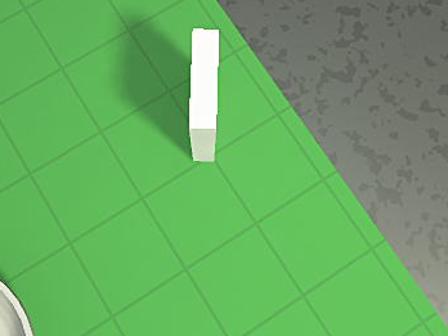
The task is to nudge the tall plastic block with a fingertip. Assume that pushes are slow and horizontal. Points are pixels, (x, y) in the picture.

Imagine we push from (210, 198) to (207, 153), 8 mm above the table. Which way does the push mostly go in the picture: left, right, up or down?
up

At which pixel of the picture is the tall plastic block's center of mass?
(204, 102)

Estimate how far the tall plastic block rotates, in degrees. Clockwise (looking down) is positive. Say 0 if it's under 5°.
0
